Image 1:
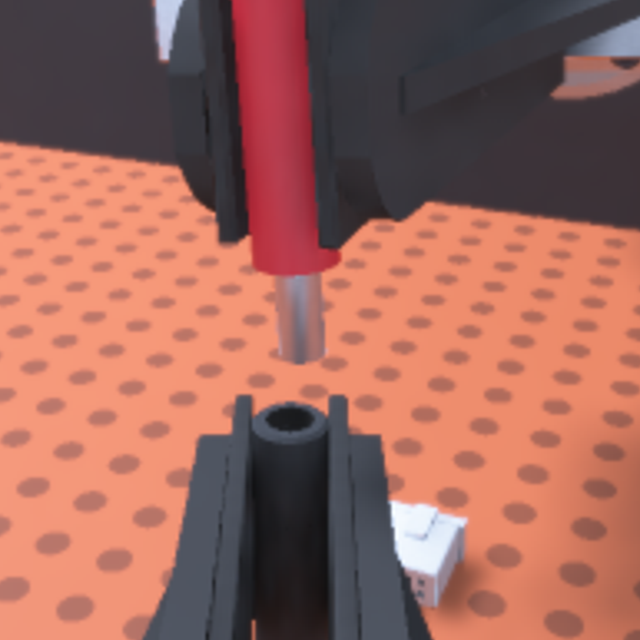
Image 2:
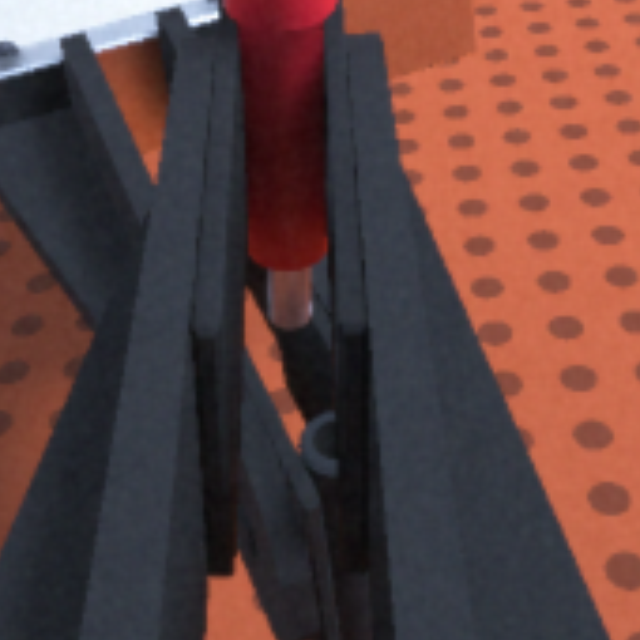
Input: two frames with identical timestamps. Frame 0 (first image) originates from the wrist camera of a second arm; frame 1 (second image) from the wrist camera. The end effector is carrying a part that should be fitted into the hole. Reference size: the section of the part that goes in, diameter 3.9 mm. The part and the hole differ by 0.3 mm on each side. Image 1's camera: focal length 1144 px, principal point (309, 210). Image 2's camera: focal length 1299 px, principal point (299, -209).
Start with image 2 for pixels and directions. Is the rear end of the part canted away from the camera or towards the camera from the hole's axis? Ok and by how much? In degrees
Towards, 3.4°
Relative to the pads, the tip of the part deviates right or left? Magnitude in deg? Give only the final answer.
0.0°
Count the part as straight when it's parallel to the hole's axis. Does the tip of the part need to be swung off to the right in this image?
Yes.
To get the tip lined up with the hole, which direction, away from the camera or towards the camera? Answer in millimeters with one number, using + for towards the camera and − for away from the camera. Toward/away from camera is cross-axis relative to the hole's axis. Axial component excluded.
5.4
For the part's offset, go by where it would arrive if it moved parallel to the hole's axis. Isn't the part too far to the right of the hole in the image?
No
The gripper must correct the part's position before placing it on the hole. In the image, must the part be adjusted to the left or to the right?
To the right
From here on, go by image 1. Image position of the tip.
(302, 355)
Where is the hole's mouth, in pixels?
(290, 419)
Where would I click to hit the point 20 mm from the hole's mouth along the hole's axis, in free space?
(289, 210)
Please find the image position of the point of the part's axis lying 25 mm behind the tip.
(282, 51)
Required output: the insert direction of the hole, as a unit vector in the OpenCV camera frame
[0.00, 0.94, 0.34]
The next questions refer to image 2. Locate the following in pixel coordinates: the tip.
(290, 313)
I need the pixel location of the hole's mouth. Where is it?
(337, 438)
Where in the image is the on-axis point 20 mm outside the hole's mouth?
(314, 253)
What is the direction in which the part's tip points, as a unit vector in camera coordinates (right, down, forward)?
[0.02, 0.92, 0.38]
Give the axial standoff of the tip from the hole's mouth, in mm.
9.5 mm
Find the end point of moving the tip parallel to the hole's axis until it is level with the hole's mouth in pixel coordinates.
(301, 396)
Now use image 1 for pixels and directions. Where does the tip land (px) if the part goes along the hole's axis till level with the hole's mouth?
(303, 455)
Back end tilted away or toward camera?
away
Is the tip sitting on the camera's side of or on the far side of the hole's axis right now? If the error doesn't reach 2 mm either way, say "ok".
Camera's side
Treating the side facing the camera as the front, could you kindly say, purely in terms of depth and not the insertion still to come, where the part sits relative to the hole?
In front of it
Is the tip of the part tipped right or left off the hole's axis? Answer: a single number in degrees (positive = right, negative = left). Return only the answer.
3.4
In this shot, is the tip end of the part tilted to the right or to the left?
It's tilted to the right.
